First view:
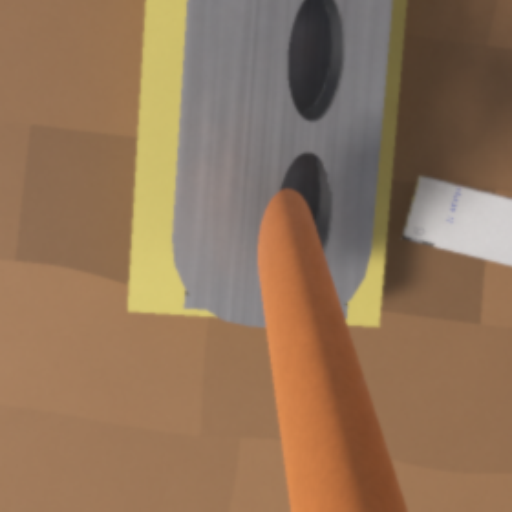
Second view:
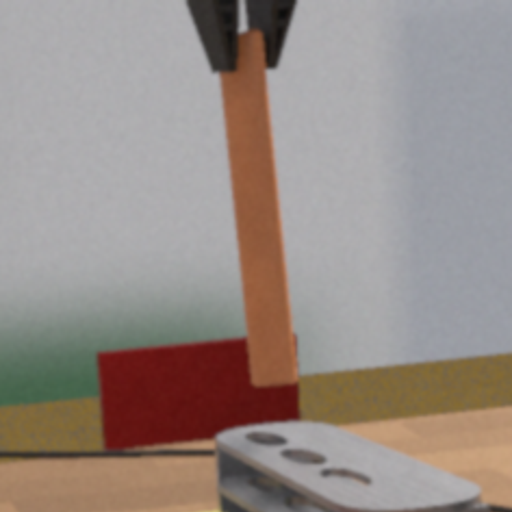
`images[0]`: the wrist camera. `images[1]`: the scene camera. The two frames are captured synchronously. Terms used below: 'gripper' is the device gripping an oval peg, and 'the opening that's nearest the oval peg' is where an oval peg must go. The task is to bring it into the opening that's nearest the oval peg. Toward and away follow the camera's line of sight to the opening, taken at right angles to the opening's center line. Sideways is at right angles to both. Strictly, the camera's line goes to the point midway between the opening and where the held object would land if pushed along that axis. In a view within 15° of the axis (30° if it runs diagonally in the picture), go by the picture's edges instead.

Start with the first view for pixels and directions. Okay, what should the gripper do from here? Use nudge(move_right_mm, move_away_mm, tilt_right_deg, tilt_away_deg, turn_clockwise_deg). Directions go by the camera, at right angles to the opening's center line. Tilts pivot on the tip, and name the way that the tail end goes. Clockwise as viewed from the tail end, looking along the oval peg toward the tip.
nudge(5.9, -0.4, 3, -8, 6)
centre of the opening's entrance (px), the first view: (303, 217)
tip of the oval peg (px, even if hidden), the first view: (287, 254)
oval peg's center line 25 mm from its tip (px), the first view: (302, 322)
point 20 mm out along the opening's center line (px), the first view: (316, 244)
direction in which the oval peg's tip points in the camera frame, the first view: [-0.01, -0.22, 0.98]
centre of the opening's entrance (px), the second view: (266, 438)
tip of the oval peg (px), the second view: (274, 384)
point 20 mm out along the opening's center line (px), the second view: (263, 381)
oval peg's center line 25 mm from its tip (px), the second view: (267, 311)
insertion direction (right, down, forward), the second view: [0.08, 0.97, 0.24]
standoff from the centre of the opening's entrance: 18 mm
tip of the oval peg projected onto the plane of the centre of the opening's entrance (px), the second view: (277, 435)
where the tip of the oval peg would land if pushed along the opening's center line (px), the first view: (278, 228)
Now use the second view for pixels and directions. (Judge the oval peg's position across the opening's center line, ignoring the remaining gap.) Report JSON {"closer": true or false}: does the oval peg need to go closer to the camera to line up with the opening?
{"closer": true}
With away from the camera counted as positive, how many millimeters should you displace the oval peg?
-4 mm
